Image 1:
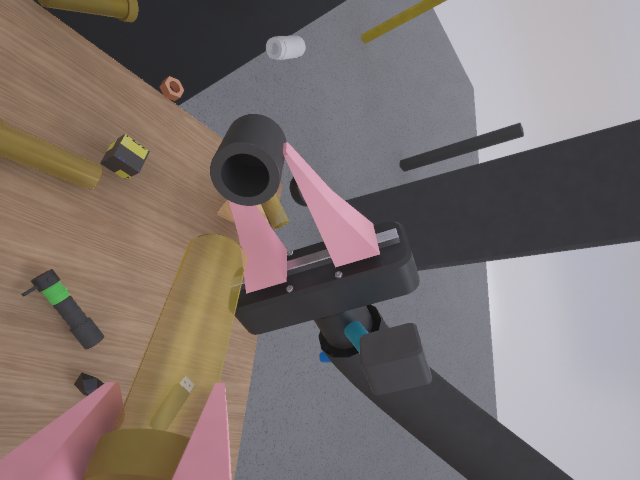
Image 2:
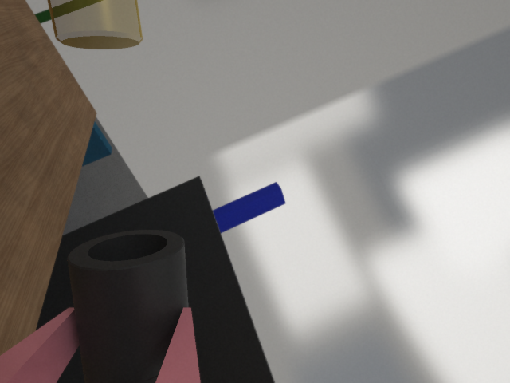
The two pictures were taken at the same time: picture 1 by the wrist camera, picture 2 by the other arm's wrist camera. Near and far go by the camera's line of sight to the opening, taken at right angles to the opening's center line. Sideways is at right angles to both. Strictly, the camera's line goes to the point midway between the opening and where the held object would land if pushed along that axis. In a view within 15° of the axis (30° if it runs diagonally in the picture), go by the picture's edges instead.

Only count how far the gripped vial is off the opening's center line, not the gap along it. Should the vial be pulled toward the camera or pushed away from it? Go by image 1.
pulled

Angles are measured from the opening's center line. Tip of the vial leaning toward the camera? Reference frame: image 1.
Yes

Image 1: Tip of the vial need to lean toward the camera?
No
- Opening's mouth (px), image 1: [245, 176]
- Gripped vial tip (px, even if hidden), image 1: [217, 254]
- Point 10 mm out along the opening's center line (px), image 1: [241, 185]
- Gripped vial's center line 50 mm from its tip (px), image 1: [178, 379]
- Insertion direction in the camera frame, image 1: [0.01, -0.59, 0.81]
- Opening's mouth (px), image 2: [129, 246]
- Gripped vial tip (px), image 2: [102, 43]
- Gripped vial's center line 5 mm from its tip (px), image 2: [98, 23]
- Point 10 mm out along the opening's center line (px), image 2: [126, 215]
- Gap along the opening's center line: 60.0 mm
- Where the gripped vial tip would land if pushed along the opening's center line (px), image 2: [123, 247]
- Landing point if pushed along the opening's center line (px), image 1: [243, 179]

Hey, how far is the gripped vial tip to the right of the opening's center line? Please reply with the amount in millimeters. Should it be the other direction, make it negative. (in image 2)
-1.8

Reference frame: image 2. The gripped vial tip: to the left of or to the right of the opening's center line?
Left
